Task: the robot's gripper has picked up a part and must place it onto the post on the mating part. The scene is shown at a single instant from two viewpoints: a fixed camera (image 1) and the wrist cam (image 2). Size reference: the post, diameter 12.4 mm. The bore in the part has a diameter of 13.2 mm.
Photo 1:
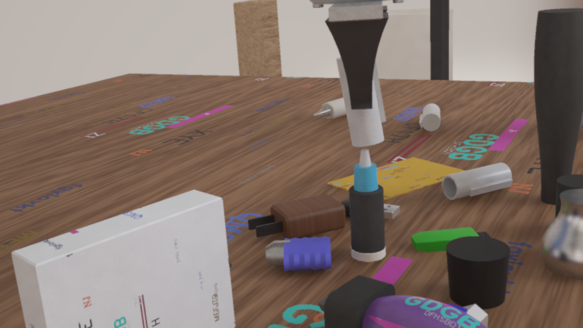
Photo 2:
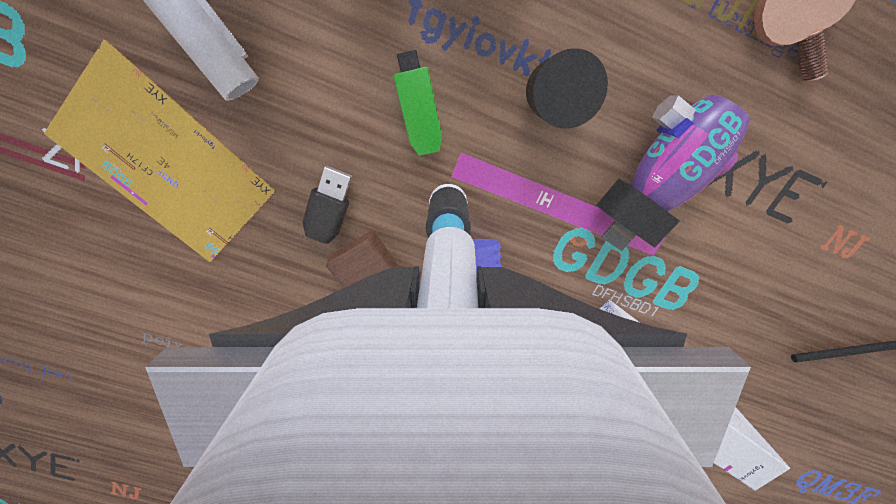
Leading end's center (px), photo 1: x=368, y=142
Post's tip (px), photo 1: x=364, y=149
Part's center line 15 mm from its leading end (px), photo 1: x=363, y=113
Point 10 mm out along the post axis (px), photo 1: x=364, y=130
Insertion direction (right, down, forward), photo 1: [0.07, 0.96, 0.28]
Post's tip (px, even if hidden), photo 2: x=448, y=249
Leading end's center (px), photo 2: x=450, y=248
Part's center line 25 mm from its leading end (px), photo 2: x=448, y=294
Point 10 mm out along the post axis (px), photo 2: x=448, y=261
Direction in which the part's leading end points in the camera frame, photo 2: [0.03, -0.52, 0.85]
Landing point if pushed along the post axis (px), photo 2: x=450, y=243
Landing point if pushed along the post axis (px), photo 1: x=368, y=150
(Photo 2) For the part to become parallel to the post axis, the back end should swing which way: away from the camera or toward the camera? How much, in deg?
Toward, 8 degrees
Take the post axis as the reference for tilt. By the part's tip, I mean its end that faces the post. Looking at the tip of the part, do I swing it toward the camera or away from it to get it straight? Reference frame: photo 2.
Away
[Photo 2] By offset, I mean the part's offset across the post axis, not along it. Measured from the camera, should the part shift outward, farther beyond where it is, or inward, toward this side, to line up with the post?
Outward
